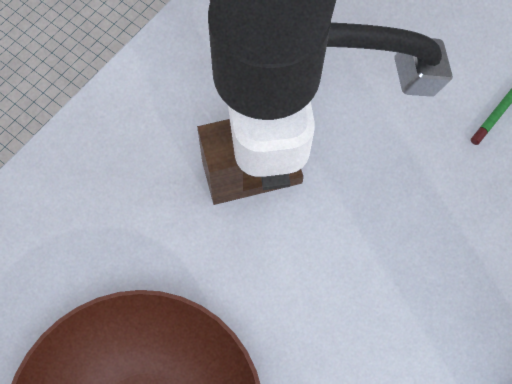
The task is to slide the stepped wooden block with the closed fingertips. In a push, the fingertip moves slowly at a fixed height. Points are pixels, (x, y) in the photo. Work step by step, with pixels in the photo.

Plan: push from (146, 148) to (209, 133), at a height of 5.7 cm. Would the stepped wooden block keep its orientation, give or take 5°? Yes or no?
Center of mass: (235, 164)
Looking along the push, its line passes 1.5 cm left of the center of mass.
Pushing on the left turns it clockwise.
Answer: No
